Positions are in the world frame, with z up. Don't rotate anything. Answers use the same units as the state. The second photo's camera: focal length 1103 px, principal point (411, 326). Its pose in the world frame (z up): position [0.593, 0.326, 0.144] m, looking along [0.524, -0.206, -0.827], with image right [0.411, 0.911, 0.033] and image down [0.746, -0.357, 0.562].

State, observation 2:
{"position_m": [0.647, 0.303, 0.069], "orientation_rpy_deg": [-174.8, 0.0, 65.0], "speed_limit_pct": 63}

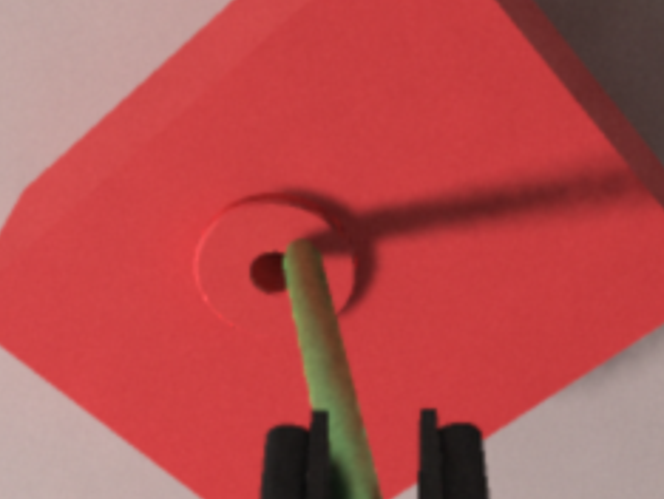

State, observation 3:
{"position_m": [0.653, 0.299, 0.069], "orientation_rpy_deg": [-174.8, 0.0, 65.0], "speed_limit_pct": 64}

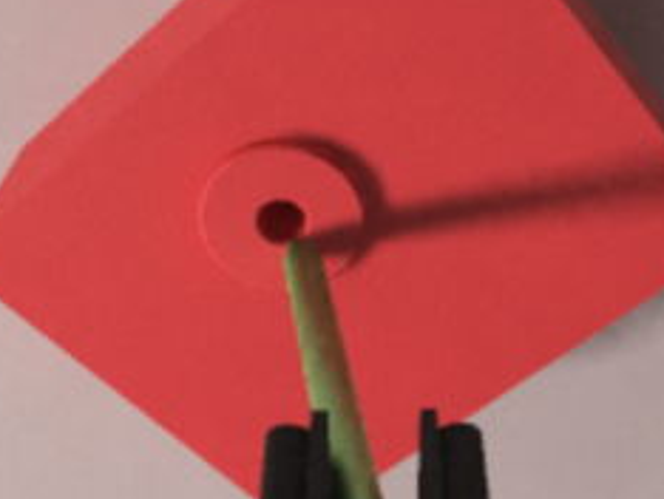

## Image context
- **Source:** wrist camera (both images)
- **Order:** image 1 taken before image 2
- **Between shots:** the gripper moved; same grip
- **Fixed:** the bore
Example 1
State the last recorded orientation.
[-174.8, 0.0, 65.0]

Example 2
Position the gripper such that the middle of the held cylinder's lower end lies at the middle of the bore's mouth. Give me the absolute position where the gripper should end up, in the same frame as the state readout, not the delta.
[0.649, 0.299, 0.069]
